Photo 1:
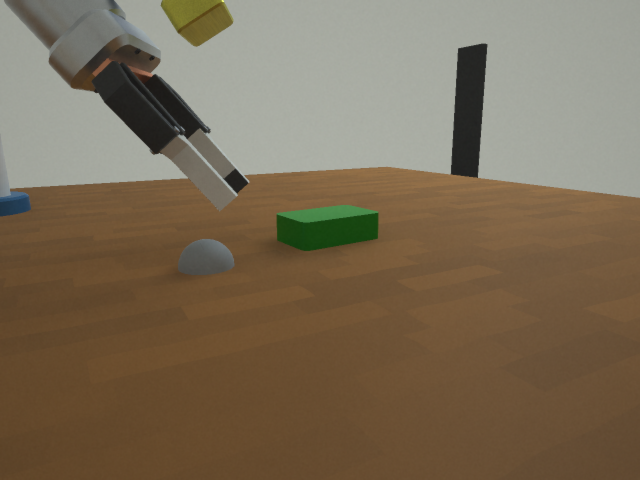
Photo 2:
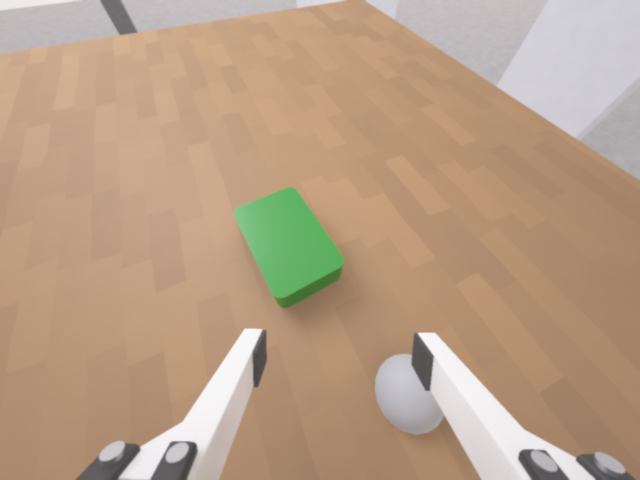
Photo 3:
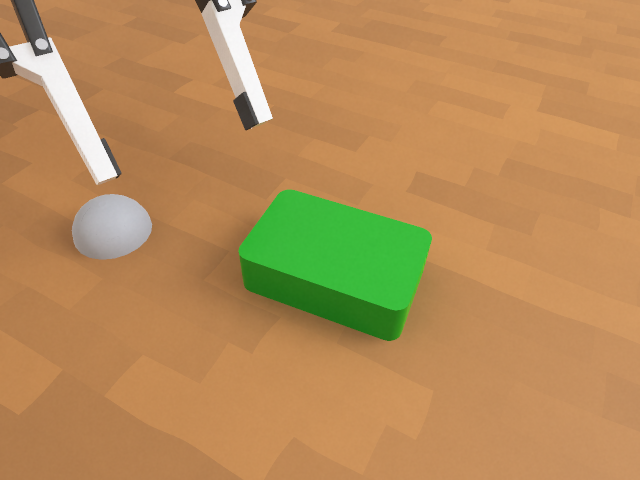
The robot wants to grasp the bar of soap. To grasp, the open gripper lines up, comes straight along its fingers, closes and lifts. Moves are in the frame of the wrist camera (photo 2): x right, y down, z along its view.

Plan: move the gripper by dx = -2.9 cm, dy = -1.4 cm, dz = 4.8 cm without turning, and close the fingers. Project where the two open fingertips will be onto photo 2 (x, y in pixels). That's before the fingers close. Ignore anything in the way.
[240, 294] and [342, 296]

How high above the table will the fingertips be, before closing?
1.2 cm

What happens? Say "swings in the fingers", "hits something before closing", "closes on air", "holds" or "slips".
slips

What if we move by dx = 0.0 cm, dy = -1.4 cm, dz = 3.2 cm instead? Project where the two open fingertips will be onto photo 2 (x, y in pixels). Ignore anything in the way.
[278, 300] and [391, 302]

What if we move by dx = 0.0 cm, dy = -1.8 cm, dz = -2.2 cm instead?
[254, 324] and [433, 328]

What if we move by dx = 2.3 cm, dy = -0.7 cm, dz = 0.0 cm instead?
[315, 331] and [460, 334]

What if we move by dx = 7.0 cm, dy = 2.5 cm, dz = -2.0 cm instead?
[431, 430] and [608, 434]

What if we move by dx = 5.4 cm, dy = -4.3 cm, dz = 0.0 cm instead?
[377, 255] and [523, 258]

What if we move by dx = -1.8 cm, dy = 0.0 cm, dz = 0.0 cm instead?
[229, 345] and [374, 348]
